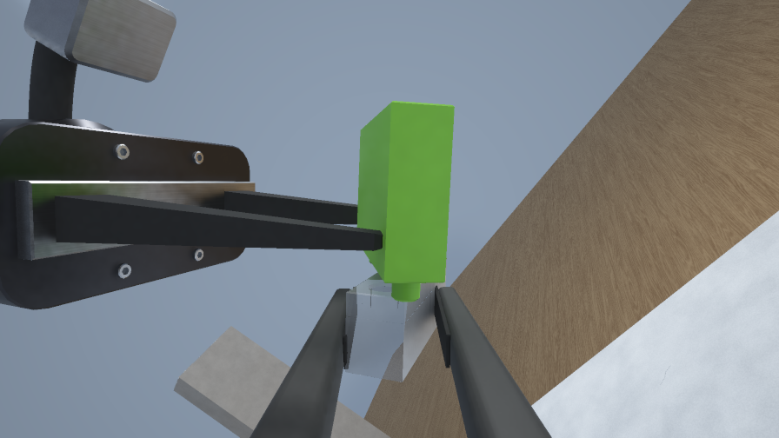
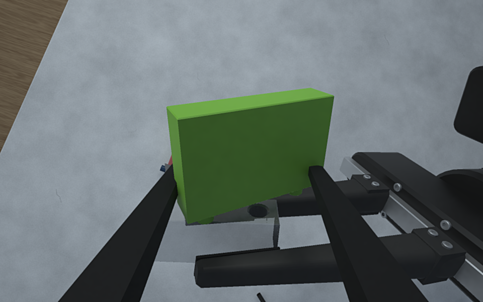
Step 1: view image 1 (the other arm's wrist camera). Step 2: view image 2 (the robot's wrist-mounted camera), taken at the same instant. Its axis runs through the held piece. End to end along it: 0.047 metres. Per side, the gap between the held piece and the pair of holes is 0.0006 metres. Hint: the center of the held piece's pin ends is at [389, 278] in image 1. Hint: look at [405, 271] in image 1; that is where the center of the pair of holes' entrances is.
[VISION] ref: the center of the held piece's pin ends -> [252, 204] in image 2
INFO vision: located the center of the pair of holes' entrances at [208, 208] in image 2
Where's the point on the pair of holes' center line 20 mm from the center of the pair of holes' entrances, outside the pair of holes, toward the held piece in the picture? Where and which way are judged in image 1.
[407, 213]

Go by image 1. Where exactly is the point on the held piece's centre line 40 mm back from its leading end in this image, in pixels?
[395, 143]

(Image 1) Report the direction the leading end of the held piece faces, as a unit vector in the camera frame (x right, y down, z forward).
[-0.04, 0.99, 0.10]

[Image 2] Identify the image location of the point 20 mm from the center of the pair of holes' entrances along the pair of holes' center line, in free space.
[206, 169]

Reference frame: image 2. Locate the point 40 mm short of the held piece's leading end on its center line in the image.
[255, 117]

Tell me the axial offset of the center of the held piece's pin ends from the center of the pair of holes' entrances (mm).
2.3 mm

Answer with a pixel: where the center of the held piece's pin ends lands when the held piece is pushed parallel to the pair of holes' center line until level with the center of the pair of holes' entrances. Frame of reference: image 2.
[252, 209]

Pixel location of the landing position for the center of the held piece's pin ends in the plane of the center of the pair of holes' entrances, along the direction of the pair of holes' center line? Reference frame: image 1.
[389, 285]

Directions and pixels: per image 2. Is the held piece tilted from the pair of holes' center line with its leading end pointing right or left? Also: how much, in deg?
Right, 1 degree

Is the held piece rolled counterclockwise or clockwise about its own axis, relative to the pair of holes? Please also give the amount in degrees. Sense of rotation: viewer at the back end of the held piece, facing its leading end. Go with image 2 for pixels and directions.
Counterclockwise, 28 degrees

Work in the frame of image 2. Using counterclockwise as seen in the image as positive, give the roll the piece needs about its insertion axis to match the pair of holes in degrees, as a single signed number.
-28

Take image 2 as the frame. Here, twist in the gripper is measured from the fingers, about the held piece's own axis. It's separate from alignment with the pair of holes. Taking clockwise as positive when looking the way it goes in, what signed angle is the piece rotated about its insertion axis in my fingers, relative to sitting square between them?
-28°

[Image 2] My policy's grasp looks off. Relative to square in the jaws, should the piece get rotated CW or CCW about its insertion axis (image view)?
CW
